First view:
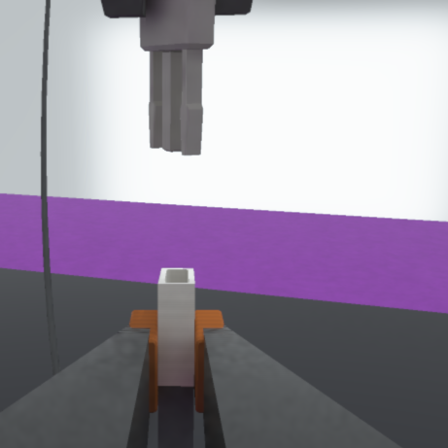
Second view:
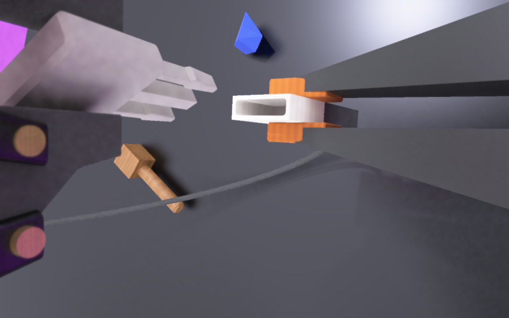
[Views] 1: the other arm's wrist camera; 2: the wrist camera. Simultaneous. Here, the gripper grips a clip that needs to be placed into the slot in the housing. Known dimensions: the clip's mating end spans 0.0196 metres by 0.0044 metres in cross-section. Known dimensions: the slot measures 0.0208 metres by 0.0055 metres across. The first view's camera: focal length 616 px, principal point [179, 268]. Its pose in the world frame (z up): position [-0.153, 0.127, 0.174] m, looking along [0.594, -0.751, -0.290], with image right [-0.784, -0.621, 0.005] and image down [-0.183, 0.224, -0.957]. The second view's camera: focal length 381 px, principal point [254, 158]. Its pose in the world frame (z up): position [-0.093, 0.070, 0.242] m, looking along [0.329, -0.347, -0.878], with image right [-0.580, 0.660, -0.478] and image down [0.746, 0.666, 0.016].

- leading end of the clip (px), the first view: [174, 151]
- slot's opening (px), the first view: [177, 275]
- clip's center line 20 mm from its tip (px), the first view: [174, 62]
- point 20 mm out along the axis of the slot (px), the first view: [177, 191]
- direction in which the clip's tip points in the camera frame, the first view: [-0.01, 0.95, 0.30]
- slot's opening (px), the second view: [259, 107]
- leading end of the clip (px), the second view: [190, 99]
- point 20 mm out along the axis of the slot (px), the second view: [218, 100]
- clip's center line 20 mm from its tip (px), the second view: [135, 88]
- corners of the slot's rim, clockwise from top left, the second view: [235, 99], [286, 97], [285, 115], [234, 115]
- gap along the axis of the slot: 29.4 mm
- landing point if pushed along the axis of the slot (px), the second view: [255, 109]
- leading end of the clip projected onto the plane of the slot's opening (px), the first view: [173, 274]
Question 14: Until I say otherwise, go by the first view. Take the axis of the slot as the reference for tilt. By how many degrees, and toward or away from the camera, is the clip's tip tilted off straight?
9 degrees, away from the camera.
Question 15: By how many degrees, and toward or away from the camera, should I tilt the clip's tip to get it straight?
9 degrees, toward the camera.
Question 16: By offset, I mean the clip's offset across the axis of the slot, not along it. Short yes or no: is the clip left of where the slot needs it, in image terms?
Yes
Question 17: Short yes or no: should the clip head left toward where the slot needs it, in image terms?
No
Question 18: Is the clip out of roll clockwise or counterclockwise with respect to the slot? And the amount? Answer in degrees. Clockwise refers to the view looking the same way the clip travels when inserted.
30° counterclockwise
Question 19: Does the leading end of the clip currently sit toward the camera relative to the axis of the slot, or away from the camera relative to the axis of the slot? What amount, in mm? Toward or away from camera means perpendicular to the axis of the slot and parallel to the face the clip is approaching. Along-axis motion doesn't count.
1.8 mm away
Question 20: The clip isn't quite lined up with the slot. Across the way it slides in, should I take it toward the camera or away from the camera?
toward
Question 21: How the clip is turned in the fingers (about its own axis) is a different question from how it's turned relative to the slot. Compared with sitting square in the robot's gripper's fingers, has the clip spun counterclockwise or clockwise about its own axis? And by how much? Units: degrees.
30° counterclockwise
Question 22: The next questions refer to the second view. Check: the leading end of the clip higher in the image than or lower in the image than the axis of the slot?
lower
